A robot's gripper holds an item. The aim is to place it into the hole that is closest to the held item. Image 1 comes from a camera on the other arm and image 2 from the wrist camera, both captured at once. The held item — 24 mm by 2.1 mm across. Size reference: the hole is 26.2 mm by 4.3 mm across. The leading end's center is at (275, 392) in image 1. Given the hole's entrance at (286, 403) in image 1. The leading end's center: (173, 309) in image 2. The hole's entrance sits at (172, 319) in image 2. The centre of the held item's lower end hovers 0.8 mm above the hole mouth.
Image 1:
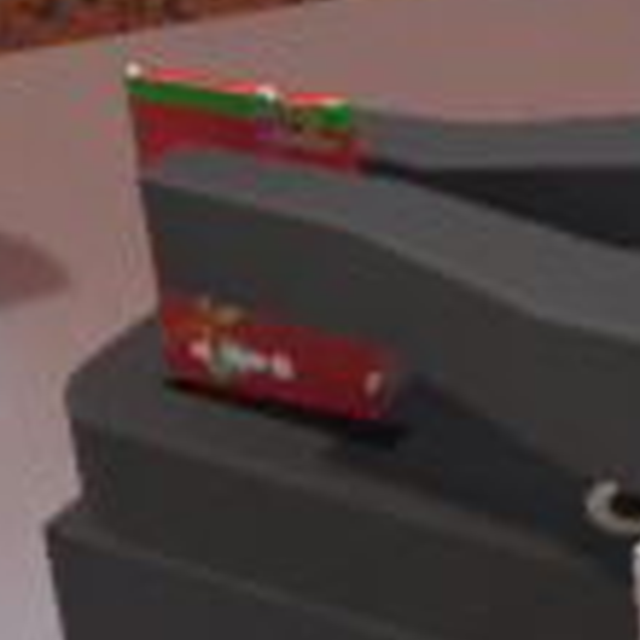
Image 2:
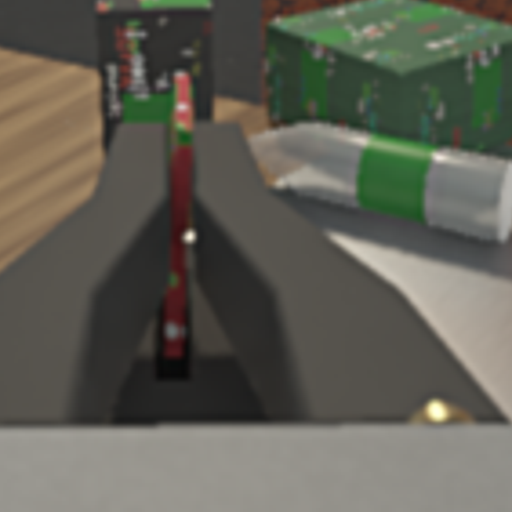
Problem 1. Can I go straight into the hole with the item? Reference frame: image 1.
Not yet. Swing the item's rear end 5.3° towards the camera, pivoting on its leading end. Shift the item 1.0 mm right and 0.9 mm towards the camera. Then guide it straight in.
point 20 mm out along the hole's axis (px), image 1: (263, 224)
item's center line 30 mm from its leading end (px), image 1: (238, 105)
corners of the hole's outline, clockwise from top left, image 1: (163, 383), (190, 362), (412, 424), (387, 446)
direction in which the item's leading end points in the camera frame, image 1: [0.03, 0.88, 0.47]
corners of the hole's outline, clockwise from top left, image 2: (159, 270), (187, 270), (188, 378), (155, 378)
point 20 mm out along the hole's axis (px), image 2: (168, 192)
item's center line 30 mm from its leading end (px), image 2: (182, 112)
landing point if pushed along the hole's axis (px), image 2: (173, 314)
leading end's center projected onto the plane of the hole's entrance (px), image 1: (276, 400)
